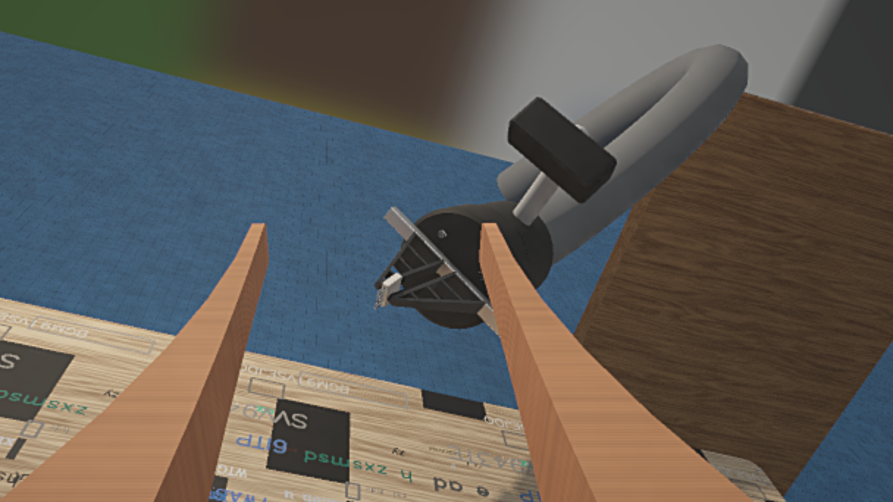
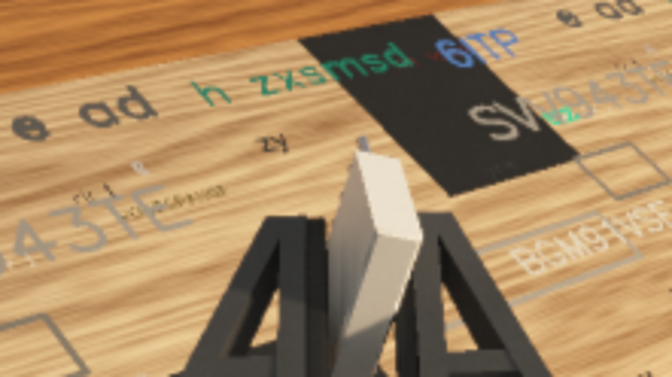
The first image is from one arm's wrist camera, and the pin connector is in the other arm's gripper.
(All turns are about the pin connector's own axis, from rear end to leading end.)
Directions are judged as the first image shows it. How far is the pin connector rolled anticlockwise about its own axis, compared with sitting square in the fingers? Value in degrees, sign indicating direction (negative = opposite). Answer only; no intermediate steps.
18

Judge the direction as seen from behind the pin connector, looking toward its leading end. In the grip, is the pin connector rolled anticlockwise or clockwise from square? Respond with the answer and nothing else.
clockwise
